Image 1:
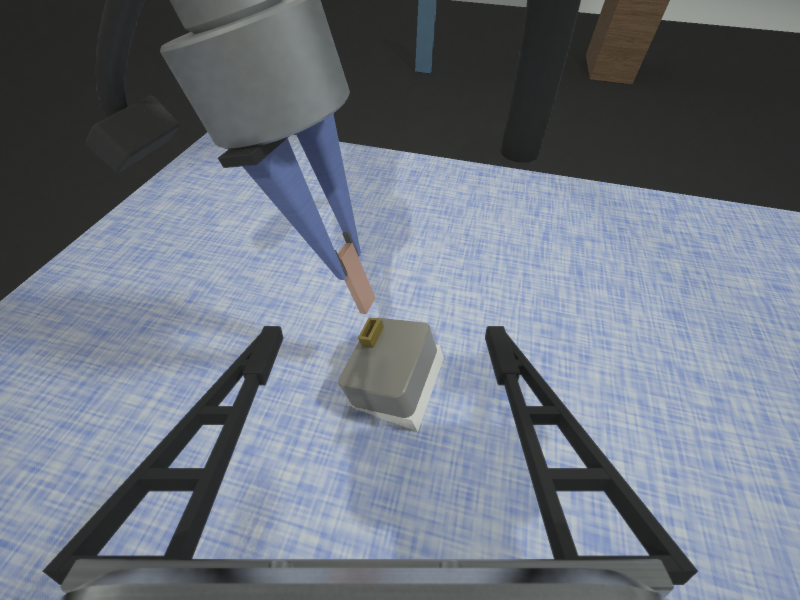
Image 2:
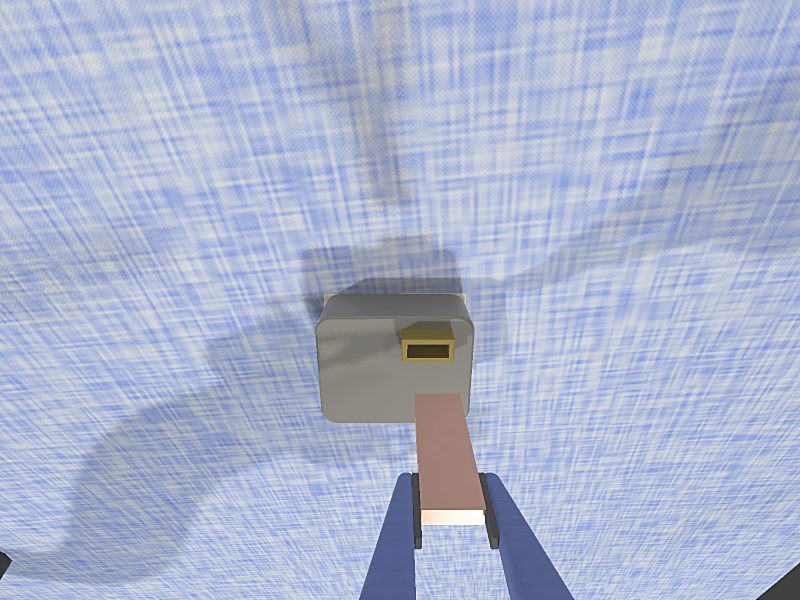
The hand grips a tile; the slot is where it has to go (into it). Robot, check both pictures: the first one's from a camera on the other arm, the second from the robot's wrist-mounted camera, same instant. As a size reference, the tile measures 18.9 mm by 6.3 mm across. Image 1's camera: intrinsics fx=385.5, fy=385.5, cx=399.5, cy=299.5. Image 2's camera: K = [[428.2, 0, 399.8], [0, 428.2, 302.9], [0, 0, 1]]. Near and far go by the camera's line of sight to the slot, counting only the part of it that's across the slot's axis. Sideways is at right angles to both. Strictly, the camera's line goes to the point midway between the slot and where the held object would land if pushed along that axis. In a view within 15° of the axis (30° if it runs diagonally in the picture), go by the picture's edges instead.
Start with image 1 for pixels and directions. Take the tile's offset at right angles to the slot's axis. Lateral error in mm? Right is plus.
7.5 mm
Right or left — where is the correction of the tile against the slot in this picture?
Left
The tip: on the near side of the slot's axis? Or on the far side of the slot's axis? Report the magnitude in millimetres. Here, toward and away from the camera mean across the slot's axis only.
near side, 4.1 mm
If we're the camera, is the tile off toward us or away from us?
toward us
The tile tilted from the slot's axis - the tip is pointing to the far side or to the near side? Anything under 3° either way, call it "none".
none
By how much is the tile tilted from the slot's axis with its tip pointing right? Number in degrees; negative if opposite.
0
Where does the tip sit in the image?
x=368, y=305
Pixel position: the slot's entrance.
x=368, y=328
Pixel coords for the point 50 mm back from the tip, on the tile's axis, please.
x=347, y=260
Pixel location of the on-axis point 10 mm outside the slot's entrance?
x=365, y=320
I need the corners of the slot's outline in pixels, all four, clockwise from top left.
x=369, y=319, x=376, y=320, x=368, y=337, x=361, y=336
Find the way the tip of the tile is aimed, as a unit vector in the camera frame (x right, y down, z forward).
[0.25, 0.70, 0.67]
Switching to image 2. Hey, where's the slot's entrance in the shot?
x=428, y=351
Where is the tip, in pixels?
x=436, y=399
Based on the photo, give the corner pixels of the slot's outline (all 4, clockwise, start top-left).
x=407, y=344, x=449, y=344, x=448, y=357, x=407, y=358
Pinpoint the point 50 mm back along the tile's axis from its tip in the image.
x=449, y=493
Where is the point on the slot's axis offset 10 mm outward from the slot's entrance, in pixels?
x=429, y=361
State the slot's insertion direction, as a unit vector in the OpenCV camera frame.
[0.00, -0.36, 0.93]
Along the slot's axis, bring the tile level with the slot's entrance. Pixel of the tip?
x=432, y=366
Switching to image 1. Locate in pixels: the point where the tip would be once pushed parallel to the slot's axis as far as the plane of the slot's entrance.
x=378, y=327
